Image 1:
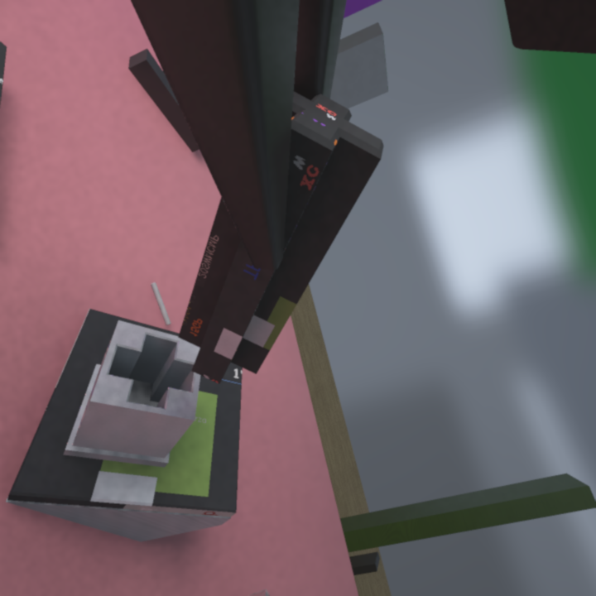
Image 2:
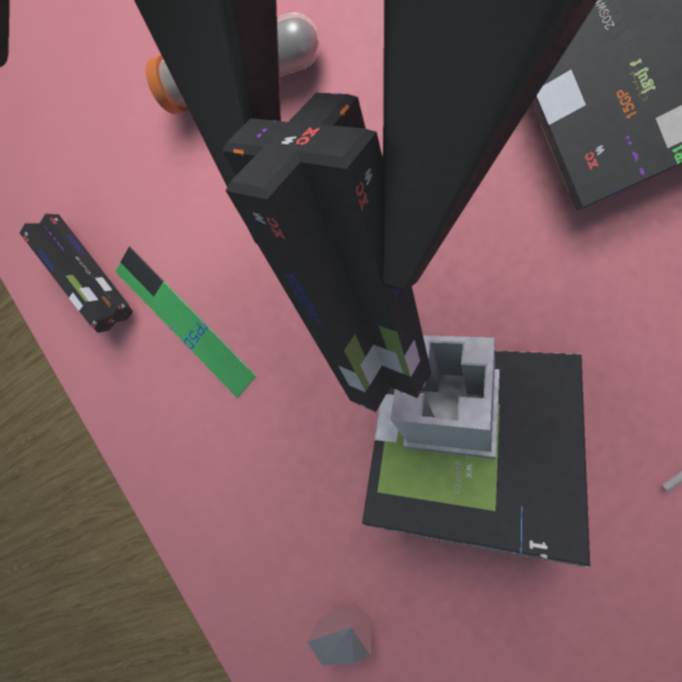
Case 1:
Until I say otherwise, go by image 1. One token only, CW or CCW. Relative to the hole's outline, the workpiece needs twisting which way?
CCW

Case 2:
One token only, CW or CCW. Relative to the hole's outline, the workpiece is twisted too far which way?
CW

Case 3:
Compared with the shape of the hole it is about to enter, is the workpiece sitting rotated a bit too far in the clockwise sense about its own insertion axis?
Yes

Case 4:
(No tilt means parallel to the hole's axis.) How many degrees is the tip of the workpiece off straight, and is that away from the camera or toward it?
2°, away from the camera

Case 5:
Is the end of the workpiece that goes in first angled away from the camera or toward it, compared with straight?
away

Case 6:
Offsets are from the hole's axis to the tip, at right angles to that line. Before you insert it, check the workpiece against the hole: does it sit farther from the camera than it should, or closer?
Closer

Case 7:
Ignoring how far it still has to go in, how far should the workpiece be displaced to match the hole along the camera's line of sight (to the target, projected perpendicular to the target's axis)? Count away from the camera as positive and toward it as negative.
+8.1 mm

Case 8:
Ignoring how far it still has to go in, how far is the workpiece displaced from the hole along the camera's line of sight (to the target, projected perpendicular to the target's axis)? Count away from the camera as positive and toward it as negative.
-8.1 mm

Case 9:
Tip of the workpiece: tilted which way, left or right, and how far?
8° to the right

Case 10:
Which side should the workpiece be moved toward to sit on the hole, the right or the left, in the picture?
left
